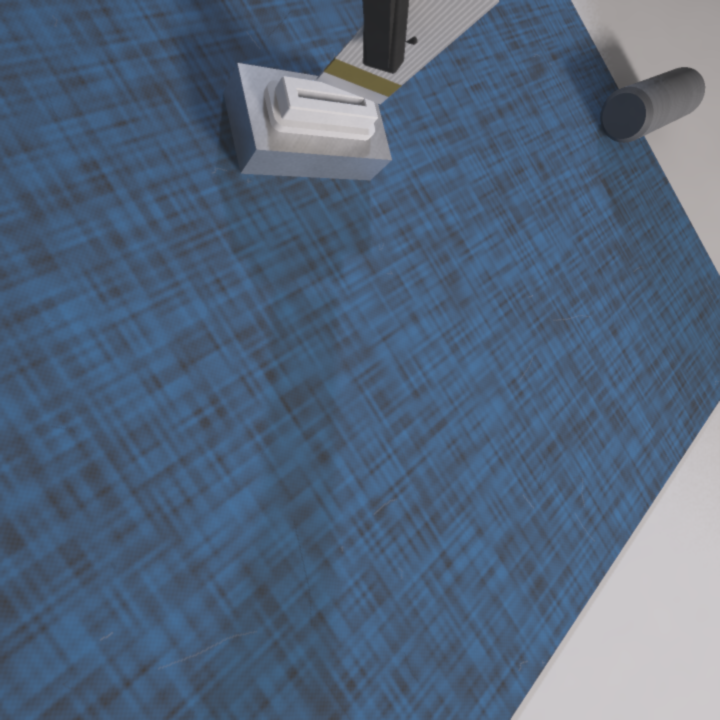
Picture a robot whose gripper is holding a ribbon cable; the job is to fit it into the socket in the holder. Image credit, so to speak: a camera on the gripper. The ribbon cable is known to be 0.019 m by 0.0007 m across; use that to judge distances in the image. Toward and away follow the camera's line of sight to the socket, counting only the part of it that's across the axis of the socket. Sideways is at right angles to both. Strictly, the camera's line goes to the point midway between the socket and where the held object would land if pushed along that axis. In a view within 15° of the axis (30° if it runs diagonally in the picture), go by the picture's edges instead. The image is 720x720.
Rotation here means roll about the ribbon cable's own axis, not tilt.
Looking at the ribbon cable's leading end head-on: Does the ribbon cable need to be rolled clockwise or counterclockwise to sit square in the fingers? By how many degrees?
counterclockwise, 32 degrees
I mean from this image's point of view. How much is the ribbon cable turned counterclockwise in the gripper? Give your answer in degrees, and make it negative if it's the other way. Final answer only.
32
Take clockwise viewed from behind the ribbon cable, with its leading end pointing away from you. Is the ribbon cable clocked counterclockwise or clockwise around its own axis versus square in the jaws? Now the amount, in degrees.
counterclockwise, 32 degrees
